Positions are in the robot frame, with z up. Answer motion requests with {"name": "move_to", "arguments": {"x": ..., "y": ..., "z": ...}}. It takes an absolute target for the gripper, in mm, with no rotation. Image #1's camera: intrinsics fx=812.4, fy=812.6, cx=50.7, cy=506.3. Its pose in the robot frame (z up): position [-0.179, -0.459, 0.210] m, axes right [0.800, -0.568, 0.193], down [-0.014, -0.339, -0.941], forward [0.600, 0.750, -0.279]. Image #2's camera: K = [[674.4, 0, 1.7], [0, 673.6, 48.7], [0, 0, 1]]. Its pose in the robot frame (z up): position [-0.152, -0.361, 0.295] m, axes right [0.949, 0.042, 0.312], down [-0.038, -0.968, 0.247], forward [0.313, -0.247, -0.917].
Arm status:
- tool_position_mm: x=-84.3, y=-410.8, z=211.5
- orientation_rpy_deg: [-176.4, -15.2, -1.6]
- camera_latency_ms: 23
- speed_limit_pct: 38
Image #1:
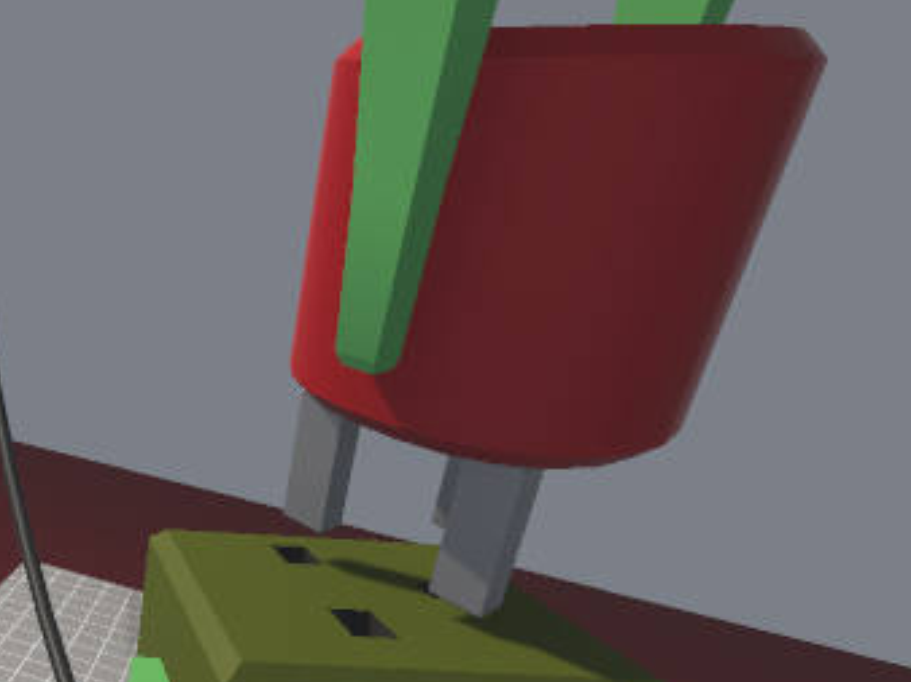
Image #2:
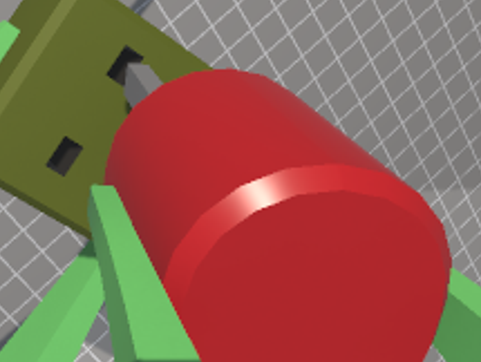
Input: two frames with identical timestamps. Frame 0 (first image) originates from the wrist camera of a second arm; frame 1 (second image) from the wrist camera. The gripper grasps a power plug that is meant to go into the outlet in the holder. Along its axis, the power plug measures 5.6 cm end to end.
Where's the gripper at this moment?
x=-84.3, y=-410.8, z=211.5
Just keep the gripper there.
{"name": "move_to", "arguments": {"x": -84.3, "y": -410.8, "z": 211.5}}
